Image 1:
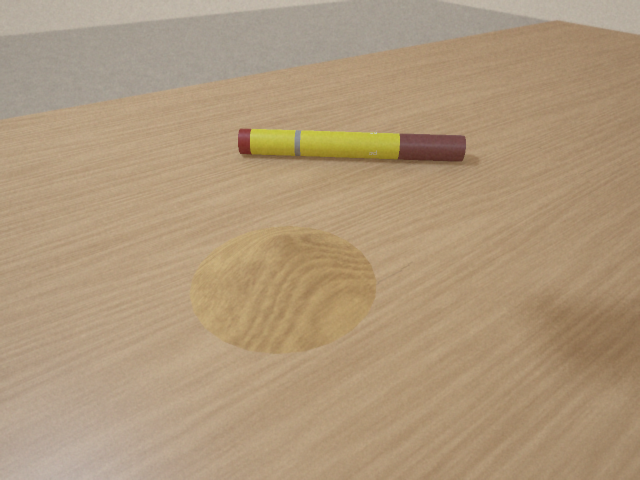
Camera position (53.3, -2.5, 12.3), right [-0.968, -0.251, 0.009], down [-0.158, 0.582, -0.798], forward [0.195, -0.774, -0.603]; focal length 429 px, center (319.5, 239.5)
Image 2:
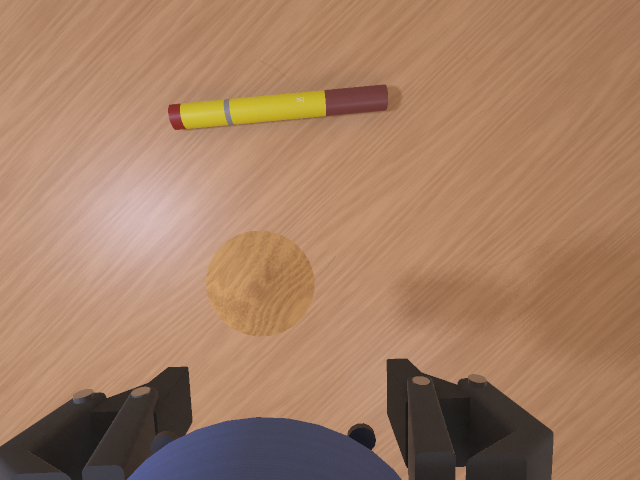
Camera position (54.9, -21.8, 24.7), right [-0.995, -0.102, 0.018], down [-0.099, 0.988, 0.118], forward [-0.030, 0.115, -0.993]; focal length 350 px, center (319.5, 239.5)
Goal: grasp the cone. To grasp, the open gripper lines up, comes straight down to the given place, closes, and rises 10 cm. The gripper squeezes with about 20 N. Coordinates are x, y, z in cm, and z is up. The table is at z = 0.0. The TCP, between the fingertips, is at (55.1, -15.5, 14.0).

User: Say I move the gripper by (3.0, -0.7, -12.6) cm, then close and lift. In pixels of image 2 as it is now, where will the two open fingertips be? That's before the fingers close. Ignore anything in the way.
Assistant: (211, 277) and (305, 274)

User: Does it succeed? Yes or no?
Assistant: No
